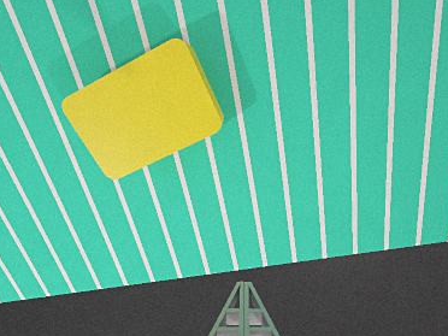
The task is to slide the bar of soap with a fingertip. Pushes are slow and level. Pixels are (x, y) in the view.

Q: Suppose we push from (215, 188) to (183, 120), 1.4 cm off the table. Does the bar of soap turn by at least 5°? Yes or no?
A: Yes
